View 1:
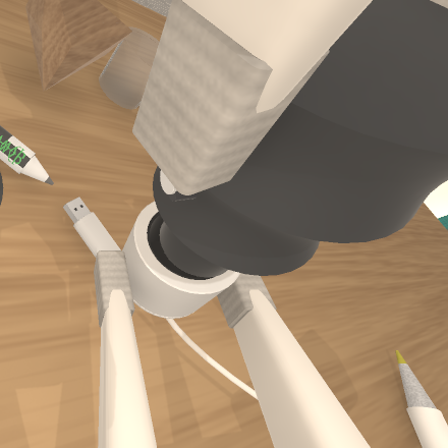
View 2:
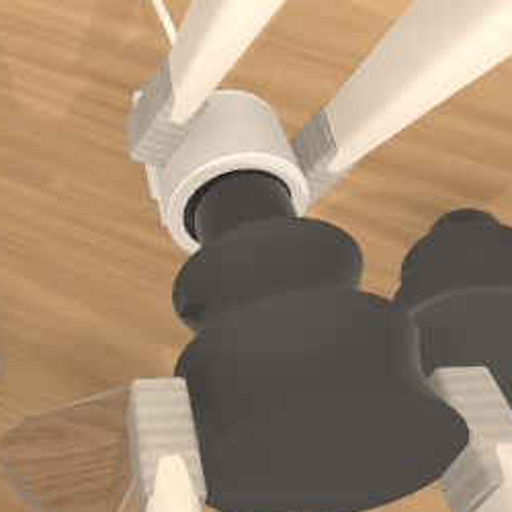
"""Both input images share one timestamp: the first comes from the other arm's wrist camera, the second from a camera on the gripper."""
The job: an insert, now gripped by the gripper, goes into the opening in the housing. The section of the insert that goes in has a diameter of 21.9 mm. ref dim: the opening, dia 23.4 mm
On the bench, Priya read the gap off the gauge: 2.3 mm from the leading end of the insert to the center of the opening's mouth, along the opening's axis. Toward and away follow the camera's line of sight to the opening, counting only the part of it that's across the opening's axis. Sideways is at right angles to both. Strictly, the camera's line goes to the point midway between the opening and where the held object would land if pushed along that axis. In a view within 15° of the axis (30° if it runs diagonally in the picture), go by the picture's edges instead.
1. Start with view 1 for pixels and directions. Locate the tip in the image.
(195,243)
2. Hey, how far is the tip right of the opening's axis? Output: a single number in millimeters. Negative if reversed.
2.1
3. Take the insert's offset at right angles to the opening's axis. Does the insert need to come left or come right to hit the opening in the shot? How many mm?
Left, 2.1 mm
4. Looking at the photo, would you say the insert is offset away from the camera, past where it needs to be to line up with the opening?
No
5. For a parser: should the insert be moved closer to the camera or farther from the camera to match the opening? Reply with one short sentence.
It should be moved farther from the camera.
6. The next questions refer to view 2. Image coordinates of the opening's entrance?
(236,211)
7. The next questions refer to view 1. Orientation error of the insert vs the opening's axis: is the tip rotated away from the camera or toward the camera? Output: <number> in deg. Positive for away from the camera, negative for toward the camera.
0
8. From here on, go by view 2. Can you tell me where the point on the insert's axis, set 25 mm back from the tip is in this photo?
(267,291)
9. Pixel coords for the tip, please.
(241,210)
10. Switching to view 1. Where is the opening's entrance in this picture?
(188,240)
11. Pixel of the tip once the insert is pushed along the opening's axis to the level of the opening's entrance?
(192,246)
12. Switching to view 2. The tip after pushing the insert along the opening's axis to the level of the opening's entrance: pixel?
(238,204)
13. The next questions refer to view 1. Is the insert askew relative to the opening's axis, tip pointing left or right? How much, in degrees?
0°
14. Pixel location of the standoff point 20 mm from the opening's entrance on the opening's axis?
(216,204)
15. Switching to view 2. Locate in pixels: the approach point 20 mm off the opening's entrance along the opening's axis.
(256,273)
